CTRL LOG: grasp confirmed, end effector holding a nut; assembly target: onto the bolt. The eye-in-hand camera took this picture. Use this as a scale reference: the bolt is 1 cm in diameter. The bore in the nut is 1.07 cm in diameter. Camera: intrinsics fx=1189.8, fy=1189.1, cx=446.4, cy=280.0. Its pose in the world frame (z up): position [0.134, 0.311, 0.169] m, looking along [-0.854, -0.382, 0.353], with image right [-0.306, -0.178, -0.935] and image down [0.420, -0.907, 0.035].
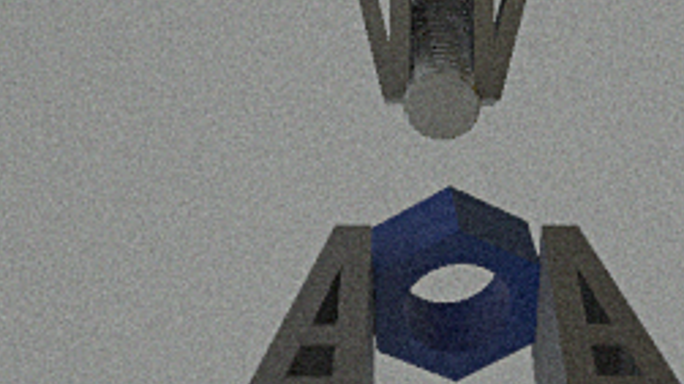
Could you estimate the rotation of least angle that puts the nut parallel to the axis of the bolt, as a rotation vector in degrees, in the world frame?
[-2, -5, -1]
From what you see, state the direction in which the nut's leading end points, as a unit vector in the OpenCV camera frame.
[-0.11, -0.57, 0.81]
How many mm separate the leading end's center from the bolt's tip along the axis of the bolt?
32 mm
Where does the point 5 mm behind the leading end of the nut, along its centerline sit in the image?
(453, 288)
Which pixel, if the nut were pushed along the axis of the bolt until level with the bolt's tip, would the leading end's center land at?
(442, 108)
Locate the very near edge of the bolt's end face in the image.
(441, 74)
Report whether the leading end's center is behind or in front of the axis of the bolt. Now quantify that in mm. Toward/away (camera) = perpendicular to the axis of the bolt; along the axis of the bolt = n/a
0 mm
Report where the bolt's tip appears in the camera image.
(442, 108)
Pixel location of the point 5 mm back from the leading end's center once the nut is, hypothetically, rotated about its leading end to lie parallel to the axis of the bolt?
(449, 290)
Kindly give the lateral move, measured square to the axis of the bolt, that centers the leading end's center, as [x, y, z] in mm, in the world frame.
[0.0, 0.1, 0.0]
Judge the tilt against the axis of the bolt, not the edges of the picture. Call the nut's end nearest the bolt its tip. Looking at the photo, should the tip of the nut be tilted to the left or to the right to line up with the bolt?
To the right.
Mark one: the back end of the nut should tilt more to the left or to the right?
left
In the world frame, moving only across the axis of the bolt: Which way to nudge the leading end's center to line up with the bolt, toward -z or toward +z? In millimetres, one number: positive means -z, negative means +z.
0
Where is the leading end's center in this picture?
(448, 260)
